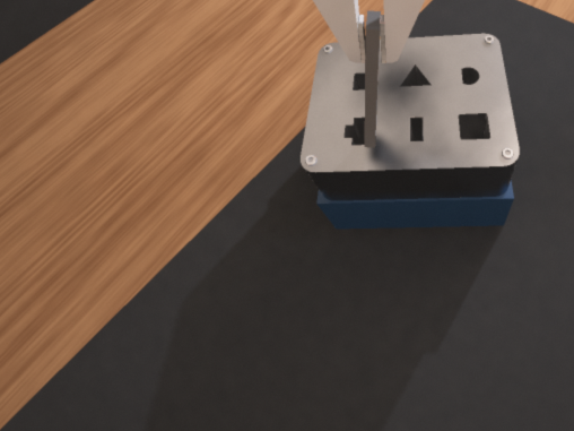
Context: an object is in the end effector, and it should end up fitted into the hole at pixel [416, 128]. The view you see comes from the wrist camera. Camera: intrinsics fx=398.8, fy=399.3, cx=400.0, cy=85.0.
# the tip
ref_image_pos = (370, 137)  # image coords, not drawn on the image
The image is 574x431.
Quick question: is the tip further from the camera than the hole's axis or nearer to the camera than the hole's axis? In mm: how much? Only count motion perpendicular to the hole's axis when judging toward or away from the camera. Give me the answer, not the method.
1.9 mm nearer

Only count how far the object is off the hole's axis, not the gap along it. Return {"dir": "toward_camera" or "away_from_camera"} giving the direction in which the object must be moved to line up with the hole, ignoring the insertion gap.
{"dir": "away_from_camera"}

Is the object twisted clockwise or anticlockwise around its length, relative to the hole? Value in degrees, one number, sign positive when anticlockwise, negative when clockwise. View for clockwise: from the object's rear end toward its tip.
1

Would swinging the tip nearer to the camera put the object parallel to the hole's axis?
No

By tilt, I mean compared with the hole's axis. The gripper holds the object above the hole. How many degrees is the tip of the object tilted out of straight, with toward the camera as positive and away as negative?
+10°

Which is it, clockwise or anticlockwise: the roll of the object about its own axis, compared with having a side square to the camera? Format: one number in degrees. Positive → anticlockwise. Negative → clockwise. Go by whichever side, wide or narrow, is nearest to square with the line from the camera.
-2

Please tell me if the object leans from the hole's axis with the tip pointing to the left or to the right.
Left
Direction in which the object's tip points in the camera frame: [-0.07, 0.75, 0.66]
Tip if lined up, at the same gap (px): (415, 123)
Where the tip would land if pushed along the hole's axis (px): (372, 142)
